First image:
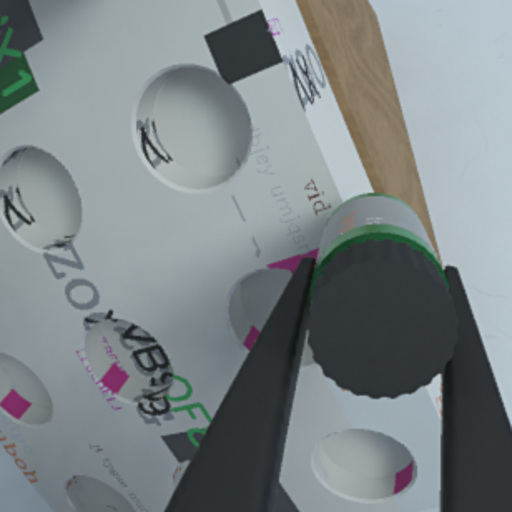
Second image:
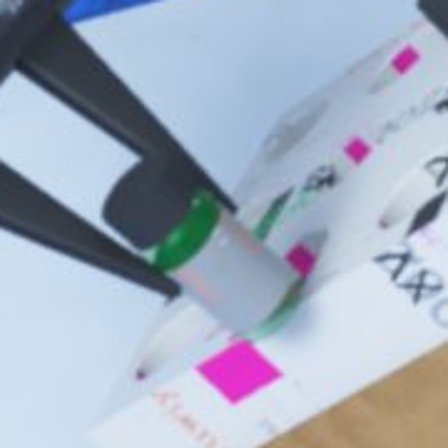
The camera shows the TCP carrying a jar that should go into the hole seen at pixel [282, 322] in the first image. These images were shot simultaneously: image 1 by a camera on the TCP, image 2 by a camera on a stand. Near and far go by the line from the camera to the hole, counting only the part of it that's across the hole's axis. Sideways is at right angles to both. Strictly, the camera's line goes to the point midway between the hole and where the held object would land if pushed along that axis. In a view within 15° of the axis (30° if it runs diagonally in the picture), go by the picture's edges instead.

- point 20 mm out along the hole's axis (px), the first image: (261, 366)
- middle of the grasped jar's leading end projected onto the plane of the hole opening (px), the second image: (283, 319)
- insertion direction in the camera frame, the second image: [0.66, 0.72, 0.23]
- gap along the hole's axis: 4 mm
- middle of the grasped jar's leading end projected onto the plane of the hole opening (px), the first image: (375, 235)
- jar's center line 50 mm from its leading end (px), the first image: (381, 320)
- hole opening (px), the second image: (288, 266)
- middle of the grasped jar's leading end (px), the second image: (273, 310)
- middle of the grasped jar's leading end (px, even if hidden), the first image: (373, 241)
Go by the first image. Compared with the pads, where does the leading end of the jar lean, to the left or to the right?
left
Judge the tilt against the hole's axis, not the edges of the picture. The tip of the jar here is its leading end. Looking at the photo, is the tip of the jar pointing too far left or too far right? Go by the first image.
It's pointing too far left.
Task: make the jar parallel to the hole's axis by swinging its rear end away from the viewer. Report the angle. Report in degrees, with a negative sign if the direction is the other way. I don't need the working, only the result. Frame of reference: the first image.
13
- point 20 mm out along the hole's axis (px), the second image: (240, 218)
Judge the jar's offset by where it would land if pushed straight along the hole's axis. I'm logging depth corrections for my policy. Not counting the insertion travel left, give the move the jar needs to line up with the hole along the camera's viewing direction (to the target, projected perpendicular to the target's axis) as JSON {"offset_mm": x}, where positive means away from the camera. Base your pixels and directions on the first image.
{"offset_mm": 33}
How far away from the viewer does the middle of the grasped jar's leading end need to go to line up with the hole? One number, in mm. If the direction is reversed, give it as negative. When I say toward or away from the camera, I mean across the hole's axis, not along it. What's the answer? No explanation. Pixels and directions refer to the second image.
34
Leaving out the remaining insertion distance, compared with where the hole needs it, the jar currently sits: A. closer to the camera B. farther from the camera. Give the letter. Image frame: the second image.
A
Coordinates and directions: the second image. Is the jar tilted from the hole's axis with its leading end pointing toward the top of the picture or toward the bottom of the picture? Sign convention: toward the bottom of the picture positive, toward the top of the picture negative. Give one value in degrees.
-3
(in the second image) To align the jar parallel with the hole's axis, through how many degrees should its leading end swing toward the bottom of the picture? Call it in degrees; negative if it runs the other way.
3
